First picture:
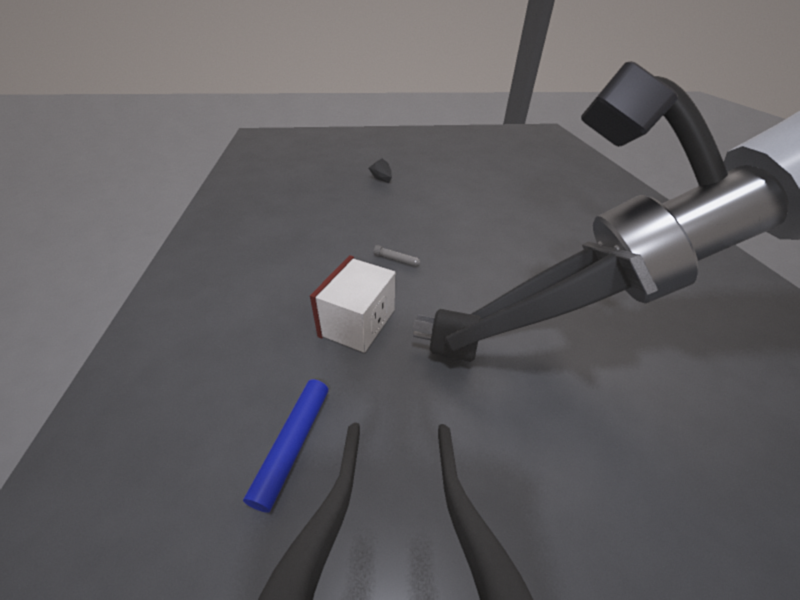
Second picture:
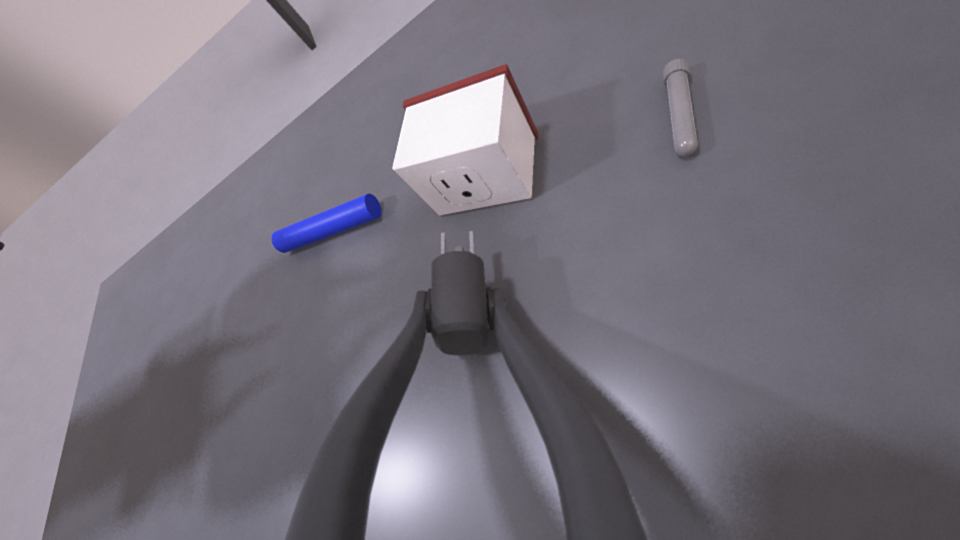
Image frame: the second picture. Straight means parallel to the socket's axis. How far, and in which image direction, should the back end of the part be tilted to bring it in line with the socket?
8° to the left

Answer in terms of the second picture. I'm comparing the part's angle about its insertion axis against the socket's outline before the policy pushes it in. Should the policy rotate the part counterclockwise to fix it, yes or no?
Yes.

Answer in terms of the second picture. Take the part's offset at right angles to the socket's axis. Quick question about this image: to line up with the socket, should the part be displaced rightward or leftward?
It should be displaced leftward.

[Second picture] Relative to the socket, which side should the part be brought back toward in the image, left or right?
Left

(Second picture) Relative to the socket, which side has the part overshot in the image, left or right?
Right

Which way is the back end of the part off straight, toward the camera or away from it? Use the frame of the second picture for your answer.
Toward the camera, by 6°.
